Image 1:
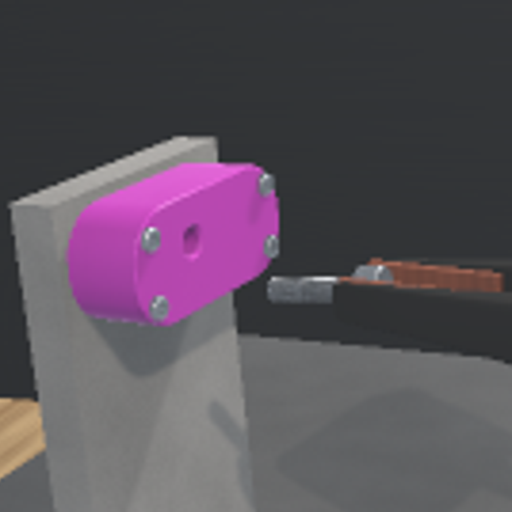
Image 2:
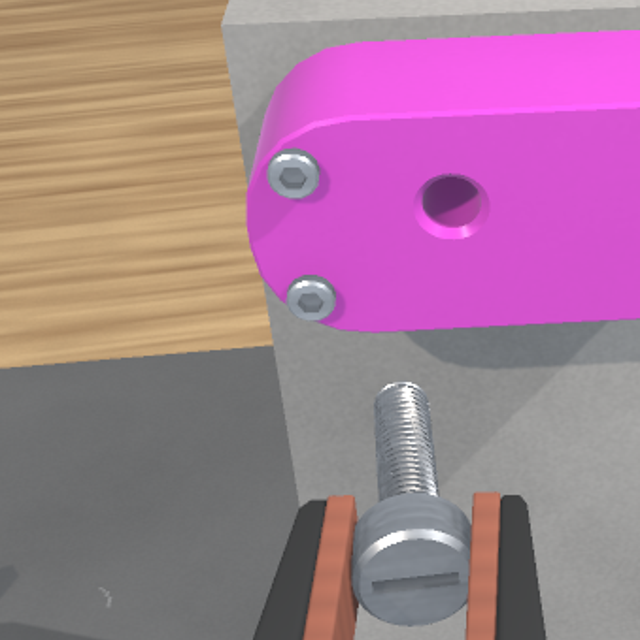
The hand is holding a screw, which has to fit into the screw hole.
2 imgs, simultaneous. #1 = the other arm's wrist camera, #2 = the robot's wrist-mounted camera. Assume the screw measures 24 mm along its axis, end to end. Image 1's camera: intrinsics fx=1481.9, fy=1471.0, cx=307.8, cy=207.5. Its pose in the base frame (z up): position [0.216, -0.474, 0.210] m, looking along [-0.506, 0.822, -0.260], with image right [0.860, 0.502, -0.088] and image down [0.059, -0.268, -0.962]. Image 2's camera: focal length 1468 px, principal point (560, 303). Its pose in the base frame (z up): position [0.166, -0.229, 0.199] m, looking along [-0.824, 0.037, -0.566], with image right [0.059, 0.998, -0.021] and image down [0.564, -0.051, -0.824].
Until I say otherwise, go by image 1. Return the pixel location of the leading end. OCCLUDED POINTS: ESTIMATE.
(273, 290)

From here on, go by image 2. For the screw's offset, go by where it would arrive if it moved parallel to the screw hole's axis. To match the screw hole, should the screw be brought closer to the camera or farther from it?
Closer

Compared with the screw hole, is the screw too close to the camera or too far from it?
Too far

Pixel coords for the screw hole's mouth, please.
(451, 207)

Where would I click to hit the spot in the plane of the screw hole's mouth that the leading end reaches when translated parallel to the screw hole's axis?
(407, 269)

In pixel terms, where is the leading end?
(401, 402)

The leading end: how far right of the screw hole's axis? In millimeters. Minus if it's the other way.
-4

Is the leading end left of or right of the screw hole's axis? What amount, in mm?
Left, 4 mm

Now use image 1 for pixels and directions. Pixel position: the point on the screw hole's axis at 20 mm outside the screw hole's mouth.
(274, 248)

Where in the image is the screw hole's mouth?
(193, 241)

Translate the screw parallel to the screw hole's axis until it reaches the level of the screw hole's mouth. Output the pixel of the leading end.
(183, 281)

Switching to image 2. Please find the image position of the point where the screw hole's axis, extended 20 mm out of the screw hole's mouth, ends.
(451, 322)

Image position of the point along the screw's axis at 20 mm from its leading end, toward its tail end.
(412, 545)

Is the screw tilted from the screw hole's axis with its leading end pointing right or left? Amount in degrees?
Left, 4 deg

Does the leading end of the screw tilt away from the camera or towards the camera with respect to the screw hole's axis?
Away

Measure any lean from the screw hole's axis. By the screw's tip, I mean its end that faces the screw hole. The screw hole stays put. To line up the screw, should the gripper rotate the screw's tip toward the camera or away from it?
Rotate the tip 5° toward the camera.
